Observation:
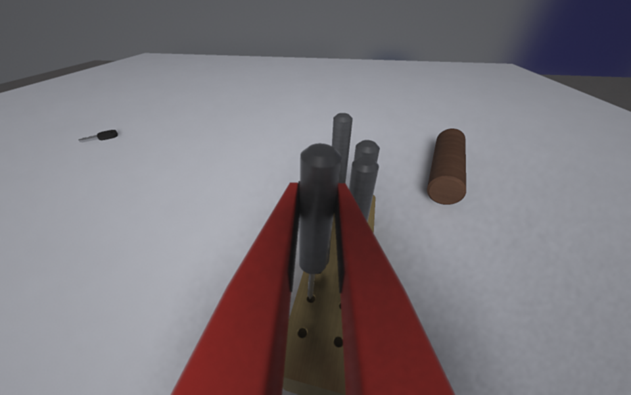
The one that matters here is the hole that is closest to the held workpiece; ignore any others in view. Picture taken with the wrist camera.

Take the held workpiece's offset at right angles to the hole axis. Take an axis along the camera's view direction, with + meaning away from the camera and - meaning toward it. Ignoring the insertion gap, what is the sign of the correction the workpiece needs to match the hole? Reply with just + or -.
+
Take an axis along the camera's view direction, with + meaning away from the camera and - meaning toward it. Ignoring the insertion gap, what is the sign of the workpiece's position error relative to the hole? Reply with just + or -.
-
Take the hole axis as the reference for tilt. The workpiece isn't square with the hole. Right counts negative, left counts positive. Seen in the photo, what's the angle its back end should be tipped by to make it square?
3°
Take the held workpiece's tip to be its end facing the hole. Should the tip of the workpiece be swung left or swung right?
It should be swung right.
